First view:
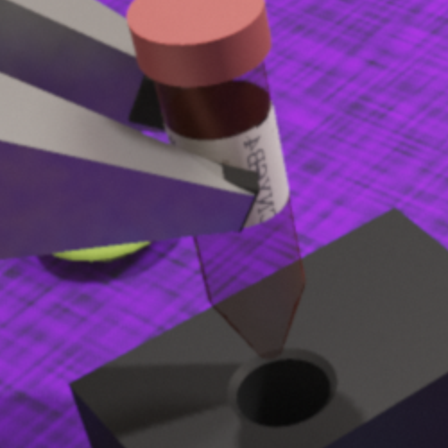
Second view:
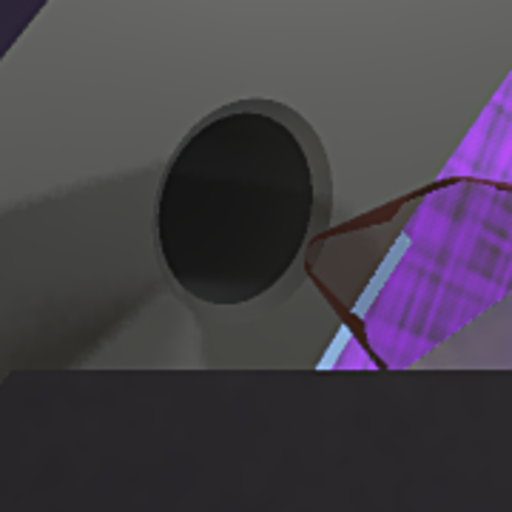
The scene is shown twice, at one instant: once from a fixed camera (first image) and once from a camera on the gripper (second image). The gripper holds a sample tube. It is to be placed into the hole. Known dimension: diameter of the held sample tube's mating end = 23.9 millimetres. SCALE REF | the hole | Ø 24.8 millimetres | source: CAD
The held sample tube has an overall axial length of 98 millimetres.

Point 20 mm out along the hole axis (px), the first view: x=270, y=332
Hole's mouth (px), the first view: x=282, y=387
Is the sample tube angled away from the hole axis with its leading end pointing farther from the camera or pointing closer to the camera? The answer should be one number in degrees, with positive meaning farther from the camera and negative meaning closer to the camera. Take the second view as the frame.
2
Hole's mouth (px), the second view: x=247, y=212
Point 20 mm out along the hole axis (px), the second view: x=346, y=240
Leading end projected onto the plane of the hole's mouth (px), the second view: x=247, y=233
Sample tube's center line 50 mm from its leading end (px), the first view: x=235, y=192
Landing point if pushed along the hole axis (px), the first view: x=279, y=394
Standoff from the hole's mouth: 15.9 mm
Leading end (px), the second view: x=323, y=257
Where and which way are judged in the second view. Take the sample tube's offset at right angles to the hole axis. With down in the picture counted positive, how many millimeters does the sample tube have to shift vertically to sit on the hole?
-2.6 mm
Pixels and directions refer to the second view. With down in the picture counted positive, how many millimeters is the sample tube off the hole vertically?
2.6 mm
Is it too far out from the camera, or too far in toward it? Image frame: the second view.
Too far out from the camera, 0.9 mm.
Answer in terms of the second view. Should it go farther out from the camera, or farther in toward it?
Farther in toward the camera, 0.9 mm.
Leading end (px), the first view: x=270, y=351
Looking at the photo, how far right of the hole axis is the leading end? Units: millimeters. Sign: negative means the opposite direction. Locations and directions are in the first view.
-1.1
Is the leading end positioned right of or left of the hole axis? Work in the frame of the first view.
Left
